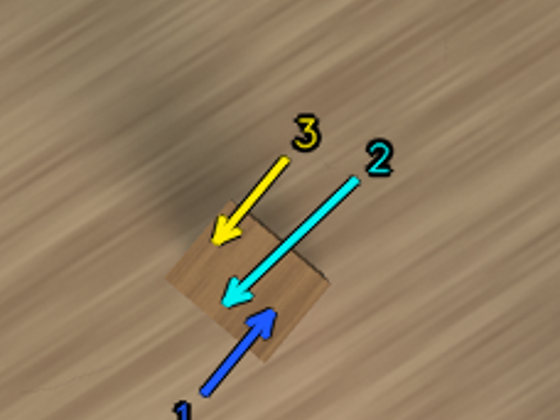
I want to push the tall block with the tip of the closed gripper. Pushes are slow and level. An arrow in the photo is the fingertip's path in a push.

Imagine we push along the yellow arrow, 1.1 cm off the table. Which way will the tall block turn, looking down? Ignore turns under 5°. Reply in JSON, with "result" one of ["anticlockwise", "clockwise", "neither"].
{"result": "anticlockwise"}
